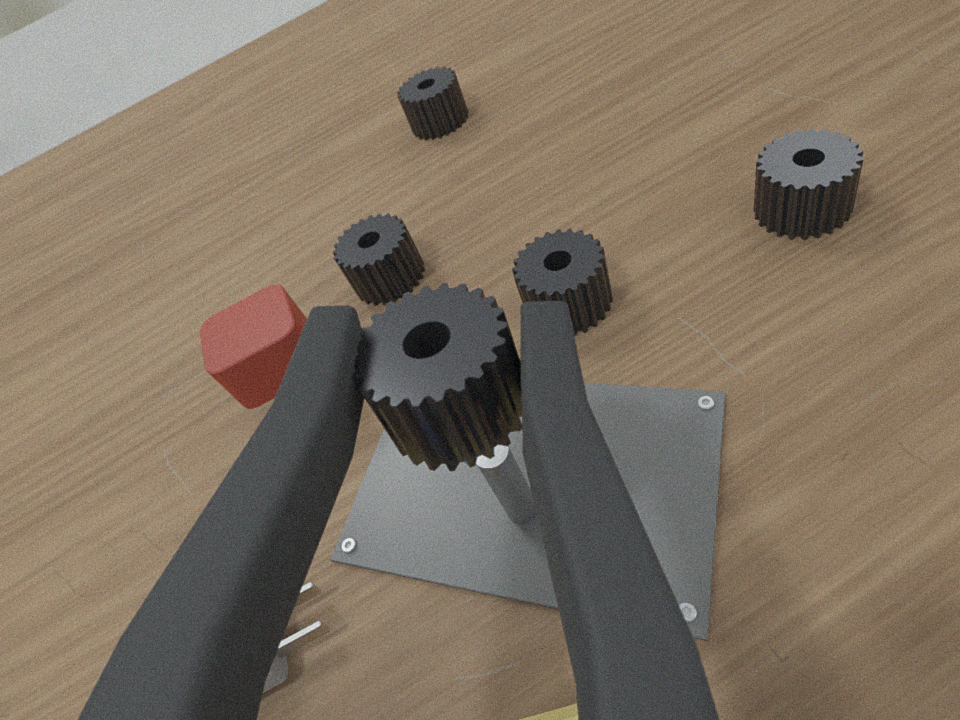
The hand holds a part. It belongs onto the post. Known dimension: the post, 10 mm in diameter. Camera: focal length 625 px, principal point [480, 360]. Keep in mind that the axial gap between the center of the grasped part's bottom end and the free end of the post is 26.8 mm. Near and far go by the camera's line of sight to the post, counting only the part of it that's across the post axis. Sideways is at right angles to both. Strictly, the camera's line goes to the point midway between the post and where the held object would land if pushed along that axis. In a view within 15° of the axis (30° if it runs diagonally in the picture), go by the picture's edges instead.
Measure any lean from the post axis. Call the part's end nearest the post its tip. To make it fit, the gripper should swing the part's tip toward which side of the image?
Right

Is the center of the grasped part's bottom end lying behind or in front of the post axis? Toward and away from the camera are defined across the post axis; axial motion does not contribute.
In front

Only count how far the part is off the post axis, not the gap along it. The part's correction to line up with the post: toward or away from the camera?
Away

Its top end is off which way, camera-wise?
Away from the camera.

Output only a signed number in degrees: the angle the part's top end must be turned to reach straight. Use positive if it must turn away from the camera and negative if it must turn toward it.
-2
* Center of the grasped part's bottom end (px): [458, 407]
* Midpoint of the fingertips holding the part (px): [441, 337]
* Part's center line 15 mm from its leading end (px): [438, 366]
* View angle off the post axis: 34 degrees
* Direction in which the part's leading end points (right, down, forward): [0.26, 0.65, 0.72]
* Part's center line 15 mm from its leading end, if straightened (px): [436, 369]
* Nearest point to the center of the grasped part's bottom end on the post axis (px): [459, 395]
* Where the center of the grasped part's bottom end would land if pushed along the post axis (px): [490, 462]
